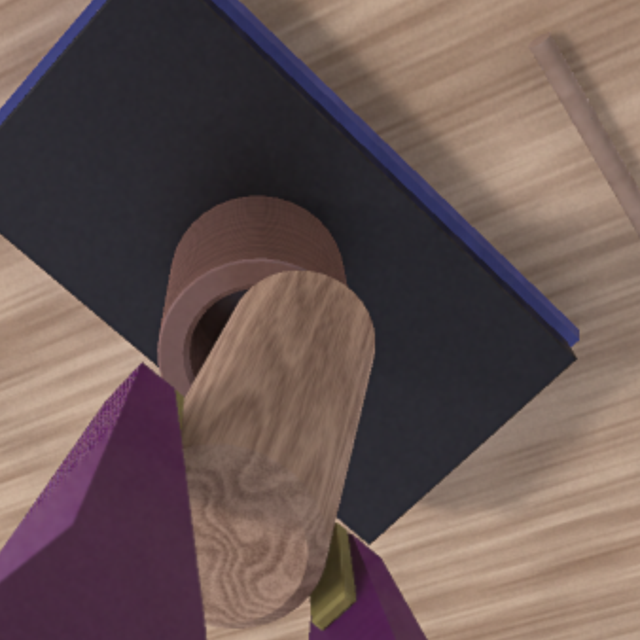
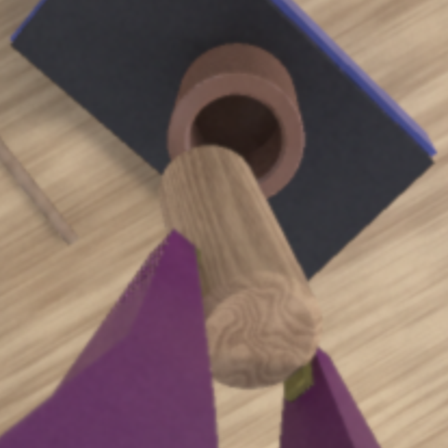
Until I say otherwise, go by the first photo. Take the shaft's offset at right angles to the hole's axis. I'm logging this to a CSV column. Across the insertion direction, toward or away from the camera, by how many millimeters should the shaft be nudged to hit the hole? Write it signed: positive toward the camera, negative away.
-8.0
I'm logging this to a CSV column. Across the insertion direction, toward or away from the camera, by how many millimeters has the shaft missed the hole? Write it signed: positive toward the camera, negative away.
8.0
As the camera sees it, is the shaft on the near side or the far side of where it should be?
the near side
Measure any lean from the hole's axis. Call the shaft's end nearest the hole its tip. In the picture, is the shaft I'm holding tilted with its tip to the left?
No
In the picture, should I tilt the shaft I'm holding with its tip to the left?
Yes
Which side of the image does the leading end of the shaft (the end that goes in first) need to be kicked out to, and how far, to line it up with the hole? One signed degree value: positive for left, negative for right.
9°
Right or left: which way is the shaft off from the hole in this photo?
It's off to the right.
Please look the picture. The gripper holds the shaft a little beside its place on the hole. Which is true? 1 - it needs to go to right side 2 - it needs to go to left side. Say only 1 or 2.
2
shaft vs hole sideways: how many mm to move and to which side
7.7 mm, left
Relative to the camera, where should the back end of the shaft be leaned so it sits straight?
Away from the camera
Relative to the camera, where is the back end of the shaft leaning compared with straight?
Toward the camera
